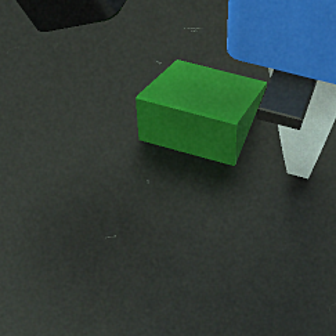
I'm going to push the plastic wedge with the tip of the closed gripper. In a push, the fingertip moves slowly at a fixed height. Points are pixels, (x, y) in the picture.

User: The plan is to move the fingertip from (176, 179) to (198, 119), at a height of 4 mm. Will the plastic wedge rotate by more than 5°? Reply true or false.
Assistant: false
